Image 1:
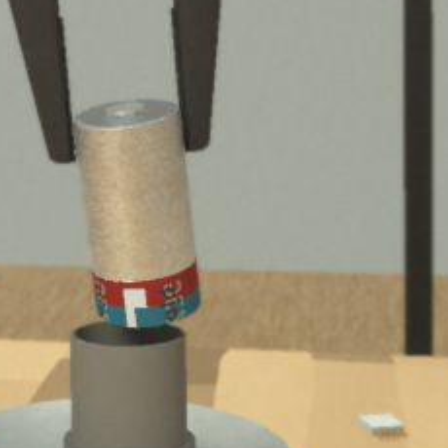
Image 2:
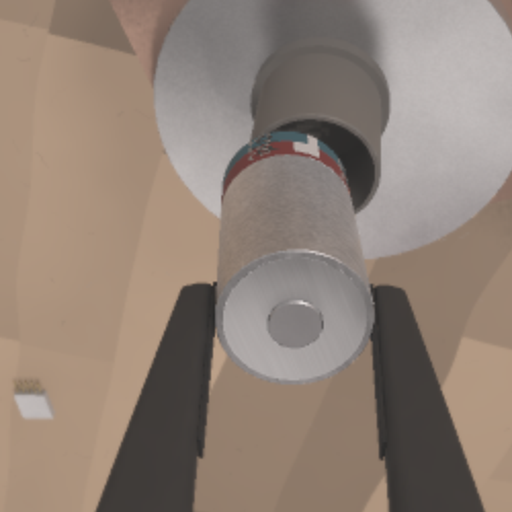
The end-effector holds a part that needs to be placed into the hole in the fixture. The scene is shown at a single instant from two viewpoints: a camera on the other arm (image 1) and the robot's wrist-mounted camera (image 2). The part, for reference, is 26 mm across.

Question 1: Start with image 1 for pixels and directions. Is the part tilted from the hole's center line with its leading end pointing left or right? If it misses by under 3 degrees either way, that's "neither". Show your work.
Leading end at [148, 306]
50 mm back along its center line: [125, 112]
If it were straight, that would be at [145, 104]
The difference has a component of 20.4 px left
At about 4.15 px/mm, that's 20.4 / 4.15 = 4.9 mm
Its tail end leans asin(4.9 / 50) = 6° that way, so its leading end points right
So: right

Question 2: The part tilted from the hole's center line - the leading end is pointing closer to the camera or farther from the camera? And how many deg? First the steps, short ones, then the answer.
If it were straight, the part would be seen about 78° from end-on
It's seen about 66° from end-on
Its tail end leans 78 - 66 = 12° closer to the camera, so its leading end points farther from the camera
So: farther, 12 degrees

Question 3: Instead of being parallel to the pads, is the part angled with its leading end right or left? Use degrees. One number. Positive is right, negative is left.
+3
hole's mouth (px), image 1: [127, 332]
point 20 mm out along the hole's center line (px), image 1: [126, 253]
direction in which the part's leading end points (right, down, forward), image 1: [0.13, 0.96, 0.24]
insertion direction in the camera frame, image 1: [0.02, 1.00, 0.06]
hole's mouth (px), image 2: [312, 172]
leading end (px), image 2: [284, 189]
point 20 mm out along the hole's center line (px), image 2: [306, 231]
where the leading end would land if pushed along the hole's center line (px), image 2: [287, 171]
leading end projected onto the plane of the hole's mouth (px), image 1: [149, 332]
